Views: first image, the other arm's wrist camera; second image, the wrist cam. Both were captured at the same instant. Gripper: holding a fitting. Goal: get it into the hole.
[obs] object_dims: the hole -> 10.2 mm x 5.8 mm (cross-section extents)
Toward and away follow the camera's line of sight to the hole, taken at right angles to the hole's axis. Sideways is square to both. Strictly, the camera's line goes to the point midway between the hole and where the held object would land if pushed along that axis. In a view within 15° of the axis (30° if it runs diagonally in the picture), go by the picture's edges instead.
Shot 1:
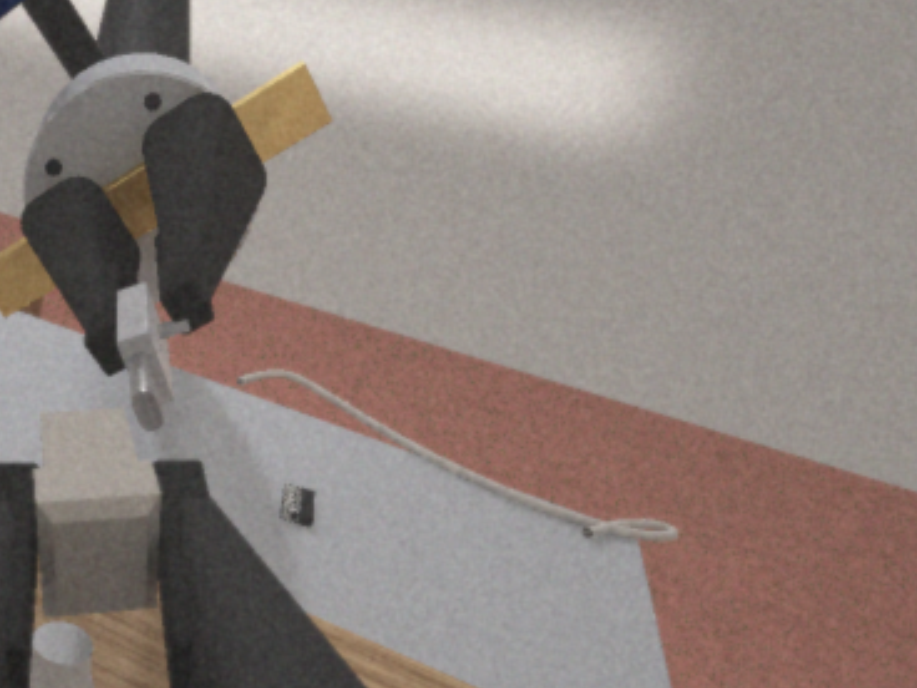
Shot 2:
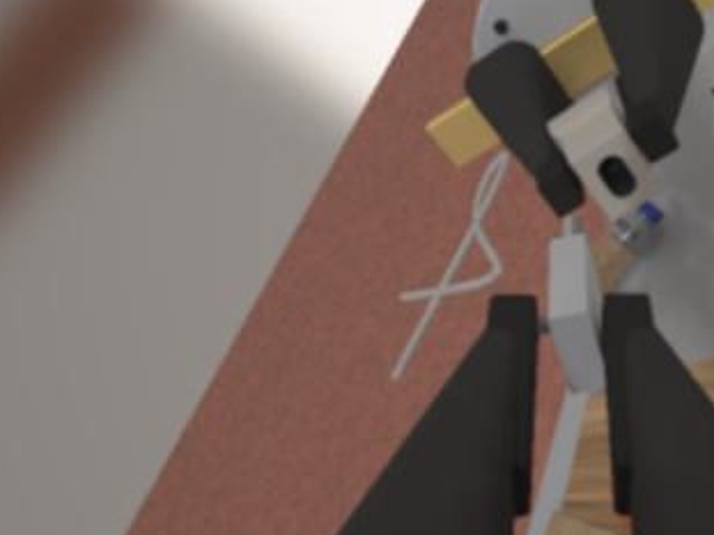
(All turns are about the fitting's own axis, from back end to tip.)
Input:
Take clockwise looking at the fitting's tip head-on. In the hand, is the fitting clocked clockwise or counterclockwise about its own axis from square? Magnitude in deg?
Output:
13° clockwise
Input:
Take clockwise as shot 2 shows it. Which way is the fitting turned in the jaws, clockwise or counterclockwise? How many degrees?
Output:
13° counterclockwise
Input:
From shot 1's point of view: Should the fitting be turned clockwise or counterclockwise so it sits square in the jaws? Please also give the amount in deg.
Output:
13° counterclockwise
